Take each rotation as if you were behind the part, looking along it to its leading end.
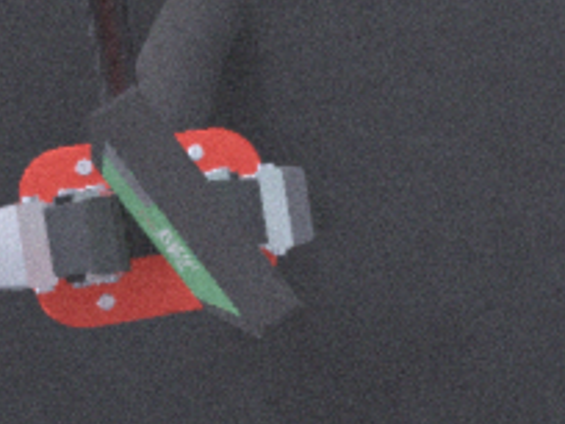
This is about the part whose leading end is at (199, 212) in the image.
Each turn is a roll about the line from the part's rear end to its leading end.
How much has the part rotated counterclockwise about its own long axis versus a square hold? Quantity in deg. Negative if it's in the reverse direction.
-27
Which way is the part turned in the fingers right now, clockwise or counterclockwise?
clockwise
